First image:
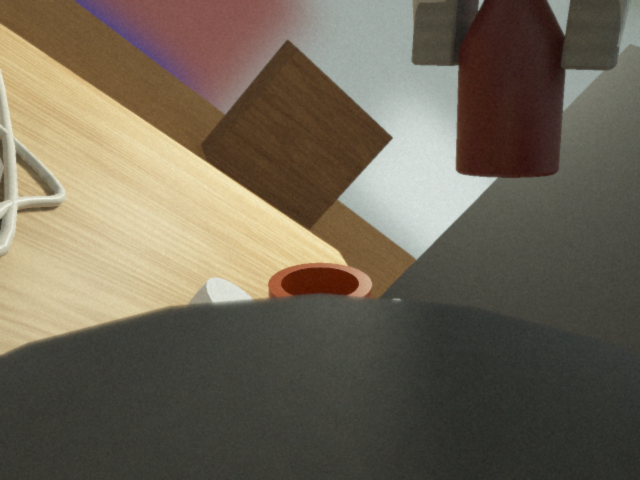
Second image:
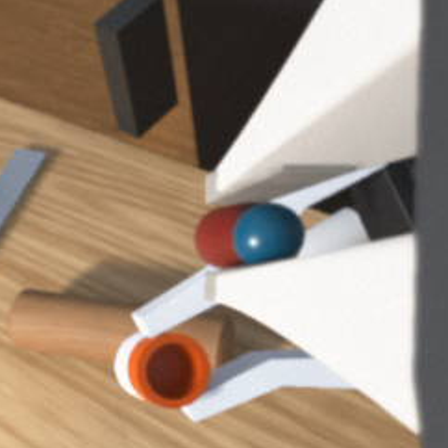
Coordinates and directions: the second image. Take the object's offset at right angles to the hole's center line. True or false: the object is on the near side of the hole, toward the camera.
False
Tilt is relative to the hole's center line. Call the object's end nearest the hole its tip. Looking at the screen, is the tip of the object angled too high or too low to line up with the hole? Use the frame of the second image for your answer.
Too high
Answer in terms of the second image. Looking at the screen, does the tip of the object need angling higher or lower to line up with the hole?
Lower
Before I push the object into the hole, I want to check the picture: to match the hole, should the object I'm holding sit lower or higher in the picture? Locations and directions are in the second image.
lower
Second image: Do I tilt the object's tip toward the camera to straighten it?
Yes.
